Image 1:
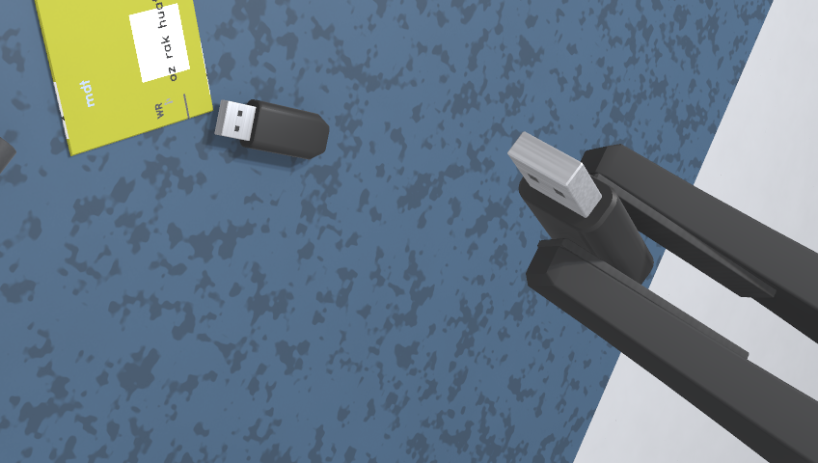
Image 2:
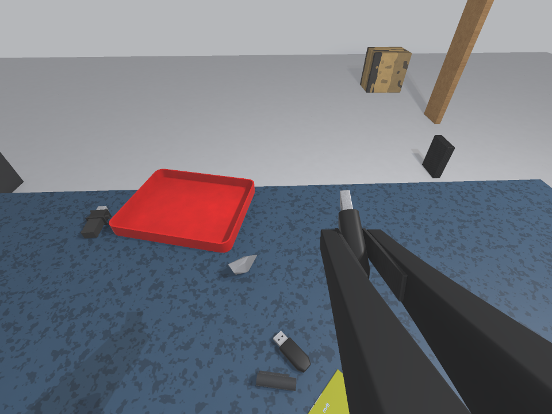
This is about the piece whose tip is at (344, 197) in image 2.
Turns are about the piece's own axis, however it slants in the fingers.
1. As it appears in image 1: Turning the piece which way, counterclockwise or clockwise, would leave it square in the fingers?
Counterclockwise
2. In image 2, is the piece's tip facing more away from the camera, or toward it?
Away
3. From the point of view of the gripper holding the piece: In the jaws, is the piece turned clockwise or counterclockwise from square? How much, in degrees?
Counterclockwise, 11.3 degrees
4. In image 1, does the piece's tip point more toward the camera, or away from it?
Toward
